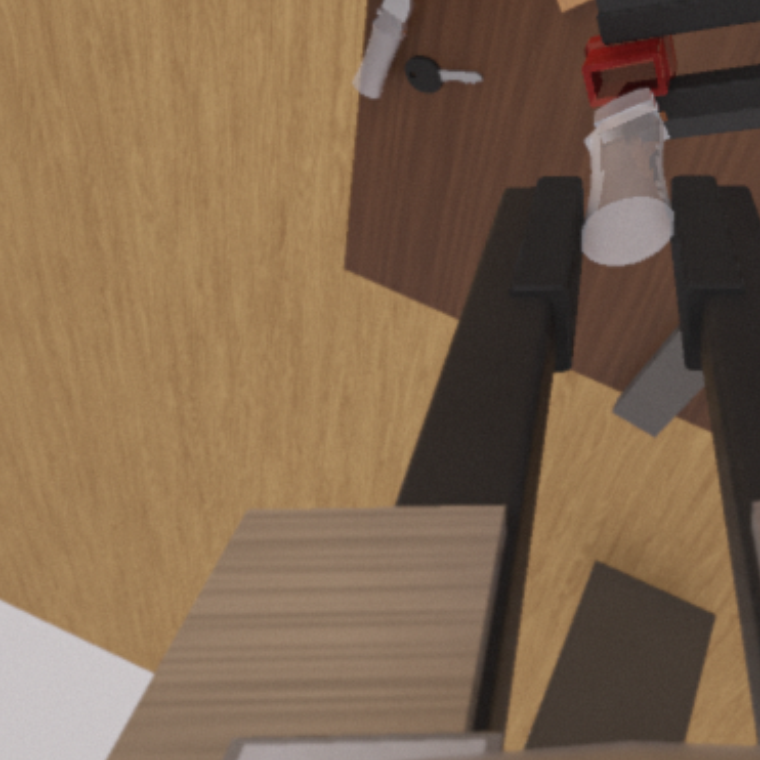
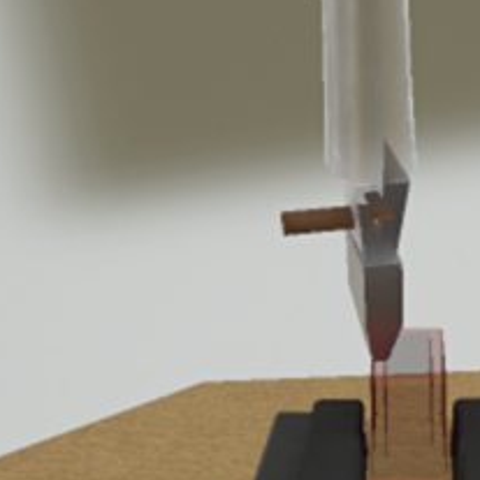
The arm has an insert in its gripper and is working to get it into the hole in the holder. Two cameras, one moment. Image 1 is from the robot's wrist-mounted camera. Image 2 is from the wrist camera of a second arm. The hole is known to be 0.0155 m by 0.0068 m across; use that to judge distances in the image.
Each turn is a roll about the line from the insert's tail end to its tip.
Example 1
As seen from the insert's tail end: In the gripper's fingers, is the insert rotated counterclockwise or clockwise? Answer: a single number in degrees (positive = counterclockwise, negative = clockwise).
24

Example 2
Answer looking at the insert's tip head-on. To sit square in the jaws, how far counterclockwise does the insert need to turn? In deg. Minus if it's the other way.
24

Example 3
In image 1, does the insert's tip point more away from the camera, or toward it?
away

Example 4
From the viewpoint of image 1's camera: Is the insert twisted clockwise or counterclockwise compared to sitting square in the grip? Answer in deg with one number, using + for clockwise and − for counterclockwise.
-24

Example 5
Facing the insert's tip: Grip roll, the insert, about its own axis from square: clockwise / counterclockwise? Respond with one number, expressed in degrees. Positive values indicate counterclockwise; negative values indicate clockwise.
-24
